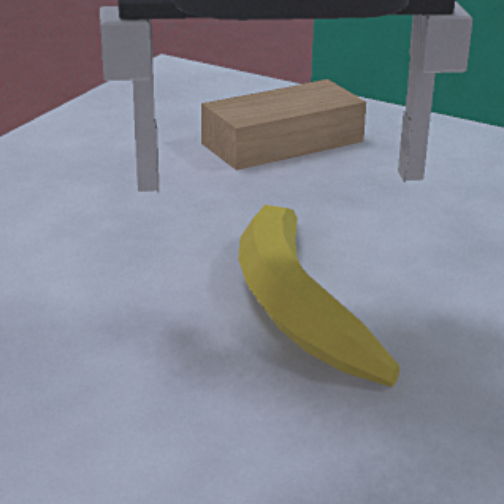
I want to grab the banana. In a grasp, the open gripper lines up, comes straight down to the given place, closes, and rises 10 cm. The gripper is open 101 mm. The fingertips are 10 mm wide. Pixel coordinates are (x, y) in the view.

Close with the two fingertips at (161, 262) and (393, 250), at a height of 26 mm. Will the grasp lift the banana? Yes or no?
No
